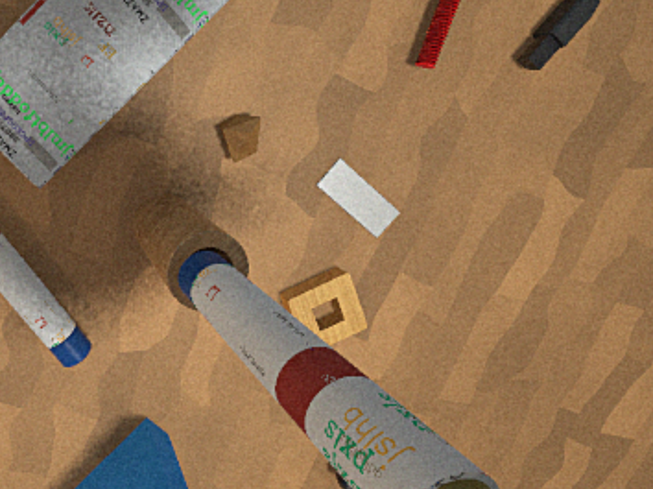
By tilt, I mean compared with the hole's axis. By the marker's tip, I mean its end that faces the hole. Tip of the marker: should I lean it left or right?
Right.
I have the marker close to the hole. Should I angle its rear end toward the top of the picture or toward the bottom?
Top
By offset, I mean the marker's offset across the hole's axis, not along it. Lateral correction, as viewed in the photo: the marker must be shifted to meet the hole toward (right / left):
Right
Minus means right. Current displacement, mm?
2.7 mm
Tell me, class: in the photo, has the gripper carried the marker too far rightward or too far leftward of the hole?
It has carried it too far leftward.
